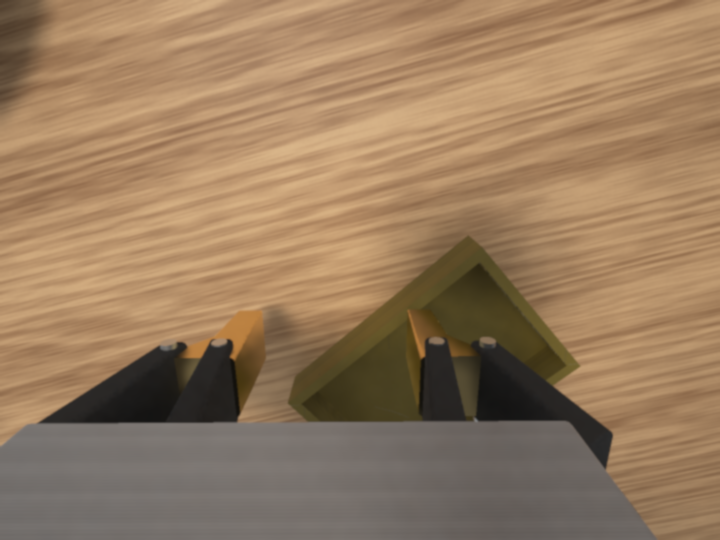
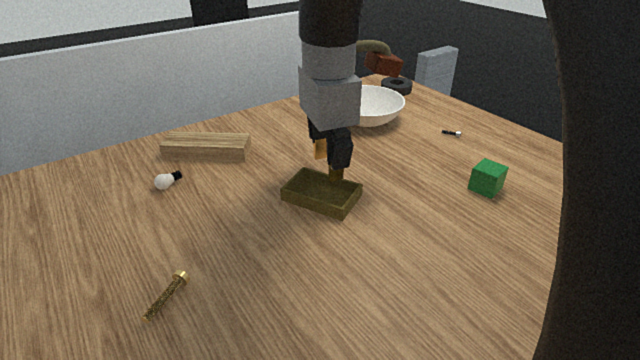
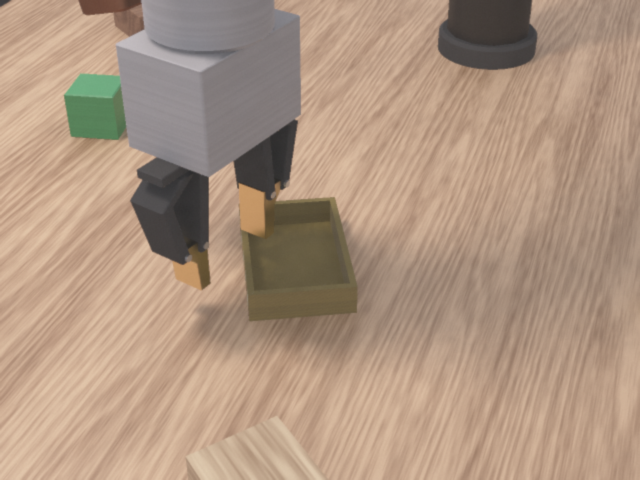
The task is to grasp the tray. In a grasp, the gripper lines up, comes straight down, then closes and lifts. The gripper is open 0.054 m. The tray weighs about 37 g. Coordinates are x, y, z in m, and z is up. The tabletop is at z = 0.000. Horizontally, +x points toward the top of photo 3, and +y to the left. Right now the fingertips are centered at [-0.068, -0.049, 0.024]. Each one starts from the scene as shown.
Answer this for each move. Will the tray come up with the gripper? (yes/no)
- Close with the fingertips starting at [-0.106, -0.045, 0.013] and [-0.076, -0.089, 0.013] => yes
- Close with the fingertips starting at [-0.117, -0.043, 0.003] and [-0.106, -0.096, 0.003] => no
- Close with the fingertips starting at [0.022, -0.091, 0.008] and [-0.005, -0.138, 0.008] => no
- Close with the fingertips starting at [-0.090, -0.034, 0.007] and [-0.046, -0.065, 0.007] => no
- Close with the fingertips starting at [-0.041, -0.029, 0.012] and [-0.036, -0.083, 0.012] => yes
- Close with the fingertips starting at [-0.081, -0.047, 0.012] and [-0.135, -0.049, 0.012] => no
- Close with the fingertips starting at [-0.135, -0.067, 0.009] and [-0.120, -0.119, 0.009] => no
